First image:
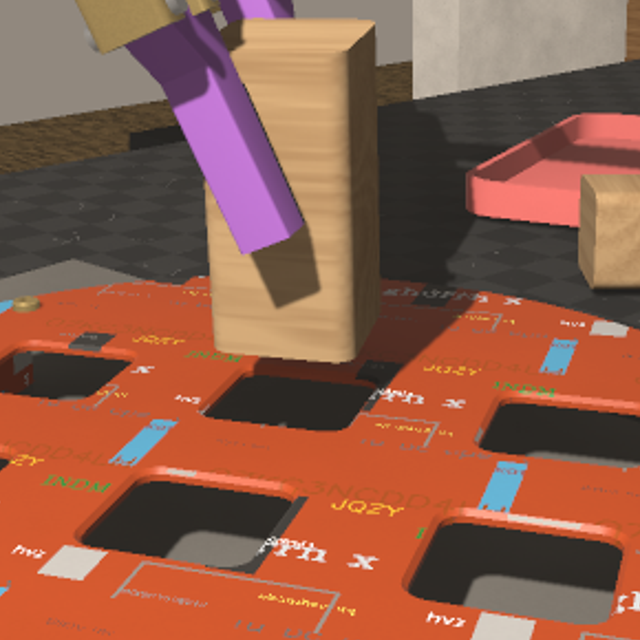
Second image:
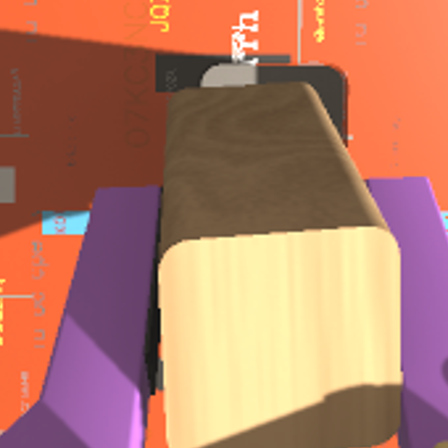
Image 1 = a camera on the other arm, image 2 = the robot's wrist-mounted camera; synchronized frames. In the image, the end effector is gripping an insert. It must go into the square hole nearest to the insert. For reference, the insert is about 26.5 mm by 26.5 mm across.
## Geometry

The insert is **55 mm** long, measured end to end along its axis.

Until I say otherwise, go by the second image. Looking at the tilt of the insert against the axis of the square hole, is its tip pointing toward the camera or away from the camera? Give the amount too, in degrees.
0°
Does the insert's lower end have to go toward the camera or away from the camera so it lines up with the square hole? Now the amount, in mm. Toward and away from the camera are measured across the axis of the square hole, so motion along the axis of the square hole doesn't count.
away, 0.3 mm
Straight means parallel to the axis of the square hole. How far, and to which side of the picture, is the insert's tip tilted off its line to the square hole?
5° to the left
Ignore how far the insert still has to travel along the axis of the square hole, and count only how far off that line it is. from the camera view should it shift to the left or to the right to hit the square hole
to the right
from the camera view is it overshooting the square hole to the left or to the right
to the left
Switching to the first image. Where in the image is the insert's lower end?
(299, 328)
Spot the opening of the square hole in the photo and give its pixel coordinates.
(291, 395)
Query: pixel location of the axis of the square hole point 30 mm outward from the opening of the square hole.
(288, 239)
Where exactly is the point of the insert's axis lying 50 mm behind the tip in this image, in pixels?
(288, 64)
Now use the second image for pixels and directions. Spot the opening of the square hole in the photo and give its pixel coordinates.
(272, 135)
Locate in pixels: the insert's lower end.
(245, 157)
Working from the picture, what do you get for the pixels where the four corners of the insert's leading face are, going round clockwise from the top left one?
(166, 89), (317, 80), (321, 223), (173, 234)
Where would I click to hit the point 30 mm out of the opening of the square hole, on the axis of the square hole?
(276, 204)
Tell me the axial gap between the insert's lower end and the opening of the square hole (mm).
11.5 mm
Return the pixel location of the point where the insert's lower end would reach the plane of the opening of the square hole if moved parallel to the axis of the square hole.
(245, 134)
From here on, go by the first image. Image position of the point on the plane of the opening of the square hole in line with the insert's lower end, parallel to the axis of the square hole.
(300, 386)
